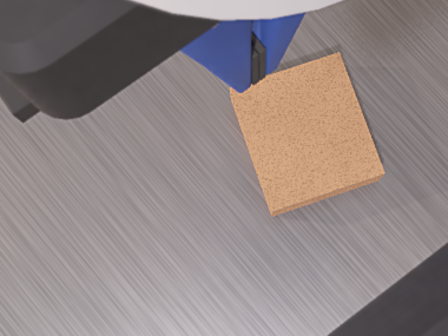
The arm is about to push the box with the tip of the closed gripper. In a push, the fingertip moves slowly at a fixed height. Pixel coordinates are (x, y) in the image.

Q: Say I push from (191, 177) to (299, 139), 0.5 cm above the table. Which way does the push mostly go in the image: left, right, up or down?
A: right

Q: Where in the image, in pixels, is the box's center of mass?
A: (305, 135)

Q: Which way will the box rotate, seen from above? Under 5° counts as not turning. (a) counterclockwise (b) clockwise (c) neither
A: c
